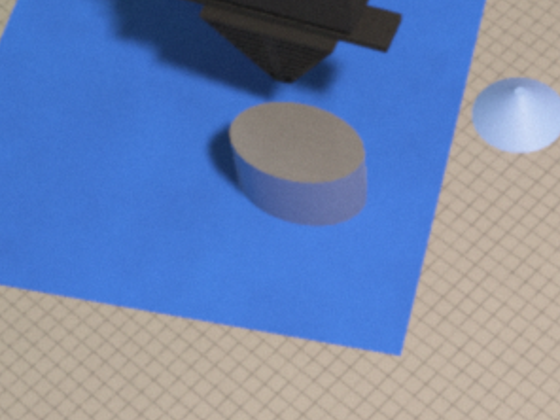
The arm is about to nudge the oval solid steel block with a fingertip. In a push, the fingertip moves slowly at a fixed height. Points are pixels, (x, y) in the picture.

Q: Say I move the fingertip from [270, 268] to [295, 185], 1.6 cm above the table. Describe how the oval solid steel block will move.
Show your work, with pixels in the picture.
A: In the picture, it goes mostly up.
The center of mass is at [299, 164]. Projected to the push's height, it's at [300, 169].
The push's line passes through the center of mass.
Pushing up, through the center of mass, slides it with almost no turn.
Answer: It slides along with almost no turn.
